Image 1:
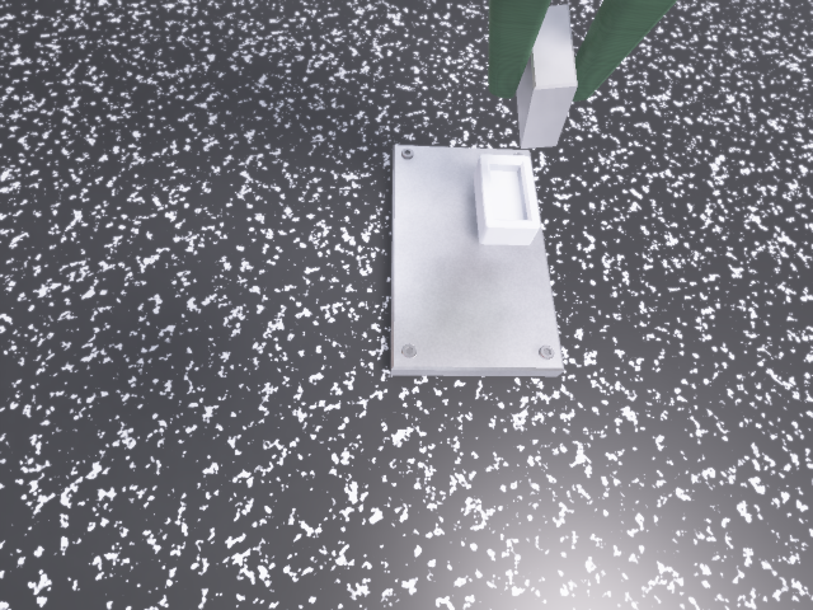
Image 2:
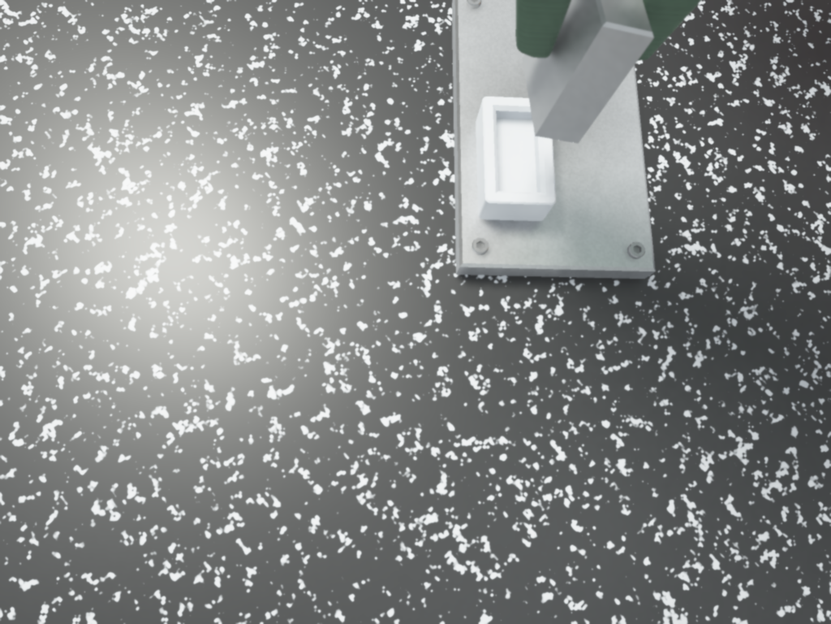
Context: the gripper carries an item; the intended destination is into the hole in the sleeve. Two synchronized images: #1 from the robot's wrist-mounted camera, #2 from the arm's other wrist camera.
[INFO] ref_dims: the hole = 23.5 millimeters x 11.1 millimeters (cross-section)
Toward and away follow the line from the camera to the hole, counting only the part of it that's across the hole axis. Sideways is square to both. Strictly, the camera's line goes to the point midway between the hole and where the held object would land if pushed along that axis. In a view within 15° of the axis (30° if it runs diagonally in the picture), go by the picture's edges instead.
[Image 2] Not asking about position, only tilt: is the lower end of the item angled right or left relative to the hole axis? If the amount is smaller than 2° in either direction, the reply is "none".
Left

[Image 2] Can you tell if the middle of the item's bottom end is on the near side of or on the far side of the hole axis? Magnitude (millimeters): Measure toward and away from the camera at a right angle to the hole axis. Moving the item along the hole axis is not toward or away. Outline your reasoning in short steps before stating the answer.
Image 2: lower end at (548, 102), hole at (518, 148)
Image 1: lower end at (535, 113), hole at (508, 189)
Let g be the gap along the axis, d the offset away from image 2's camera, and s the offset to the right in image 2
s ≈ 1.5 mm
In image 2 it looks 11.2 mm out along the axis: 0.53 g + 0.85 d - 0.01 s = 11.2
In image 1 it looks 22.4 mm out along the axis: 0.65 g - 0.76 d + 0.02 s = 22.4
Solving: g = 28.8 mm, d = -4.8 mm
Answer: 4.8 mm to the near side

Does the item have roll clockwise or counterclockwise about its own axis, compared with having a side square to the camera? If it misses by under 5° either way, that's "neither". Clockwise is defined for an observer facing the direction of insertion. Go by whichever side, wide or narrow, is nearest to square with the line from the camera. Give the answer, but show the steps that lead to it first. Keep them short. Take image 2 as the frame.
Across its lower end, its midline runs from (529, 98) to (566, 105)
Square to the camera, that would run from (530, 91) to (565, 112)
So it's rolled about 30° counterclockwise
Answer: Counterclockwise

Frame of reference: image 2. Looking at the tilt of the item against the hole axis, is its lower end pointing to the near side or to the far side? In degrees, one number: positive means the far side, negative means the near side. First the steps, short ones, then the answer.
If it were straight, the item would be seen about 37° from end-on
It's seen about 53° from end-on
Its top leans 53 - 37 = 16° to the far side, so its lower end points to the near side
Answer: -16
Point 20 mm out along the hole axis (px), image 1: (525, 148)
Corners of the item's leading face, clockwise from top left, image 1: (517, 83), (547, 80), (553, 145), (522, 147)
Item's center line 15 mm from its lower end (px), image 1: (543, 80)
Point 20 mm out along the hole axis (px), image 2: (539, 105)
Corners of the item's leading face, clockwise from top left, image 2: (523, 63), (559, 70), (574, 142), (535, 136)
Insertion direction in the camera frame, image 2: [-0.07, 0.24, 0.97]
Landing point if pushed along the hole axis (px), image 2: (517, 165)
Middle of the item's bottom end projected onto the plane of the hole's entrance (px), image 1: (509, 177)
